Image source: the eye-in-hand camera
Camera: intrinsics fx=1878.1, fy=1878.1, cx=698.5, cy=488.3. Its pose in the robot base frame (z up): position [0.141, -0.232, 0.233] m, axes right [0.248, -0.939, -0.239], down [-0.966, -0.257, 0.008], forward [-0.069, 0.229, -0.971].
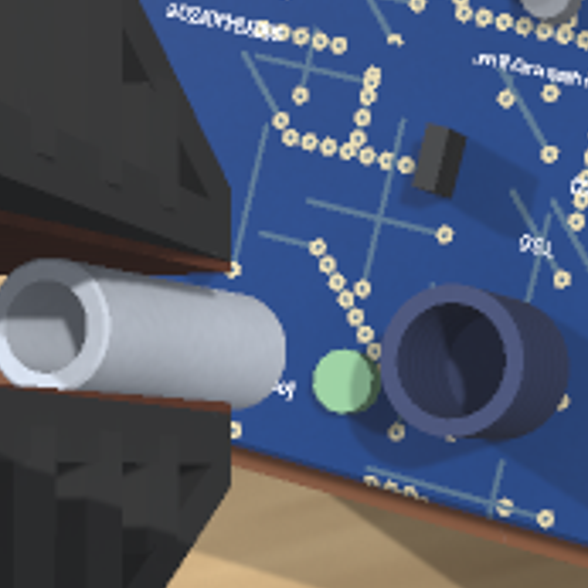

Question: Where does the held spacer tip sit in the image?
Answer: (233, 351)
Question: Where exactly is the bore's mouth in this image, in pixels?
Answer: (450, 360)
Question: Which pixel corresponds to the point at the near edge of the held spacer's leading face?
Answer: (285, 359)
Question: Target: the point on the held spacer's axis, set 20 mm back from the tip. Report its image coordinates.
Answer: (72, 330)
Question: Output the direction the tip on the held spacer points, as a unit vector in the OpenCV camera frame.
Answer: [0.25, -0.01, 0.97]
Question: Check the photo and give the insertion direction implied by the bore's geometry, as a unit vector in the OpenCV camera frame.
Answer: [0.24, -0.01, 0.97]
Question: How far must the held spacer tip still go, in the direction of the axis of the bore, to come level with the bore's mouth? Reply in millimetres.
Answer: 44.4 mm
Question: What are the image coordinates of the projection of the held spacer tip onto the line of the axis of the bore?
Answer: (221, 324)
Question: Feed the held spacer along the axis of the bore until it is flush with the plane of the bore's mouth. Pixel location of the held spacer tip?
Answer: (460, 381)
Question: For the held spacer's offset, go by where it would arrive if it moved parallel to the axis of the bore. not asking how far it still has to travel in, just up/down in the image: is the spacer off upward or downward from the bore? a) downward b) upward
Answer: a
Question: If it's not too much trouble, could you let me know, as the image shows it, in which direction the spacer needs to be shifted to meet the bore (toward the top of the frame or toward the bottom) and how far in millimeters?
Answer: Toward the top of the frame, 1.8 mm
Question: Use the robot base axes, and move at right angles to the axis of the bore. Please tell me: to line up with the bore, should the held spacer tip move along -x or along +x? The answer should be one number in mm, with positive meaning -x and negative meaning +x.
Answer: -1.6
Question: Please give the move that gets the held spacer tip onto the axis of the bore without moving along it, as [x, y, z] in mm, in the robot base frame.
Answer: [1.6, 1.4, 0.0]
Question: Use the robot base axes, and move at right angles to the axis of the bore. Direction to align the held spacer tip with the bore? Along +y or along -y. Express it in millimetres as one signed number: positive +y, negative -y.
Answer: 1.4
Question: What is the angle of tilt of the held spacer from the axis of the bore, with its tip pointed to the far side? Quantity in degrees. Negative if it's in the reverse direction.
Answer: 0
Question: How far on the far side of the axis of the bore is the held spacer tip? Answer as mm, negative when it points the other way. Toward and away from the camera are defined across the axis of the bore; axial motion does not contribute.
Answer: -1.2
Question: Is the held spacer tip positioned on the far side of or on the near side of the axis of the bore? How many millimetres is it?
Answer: Near side, 1.2 mm
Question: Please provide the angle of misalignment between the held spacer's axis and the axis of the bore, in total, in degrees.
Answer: 0°
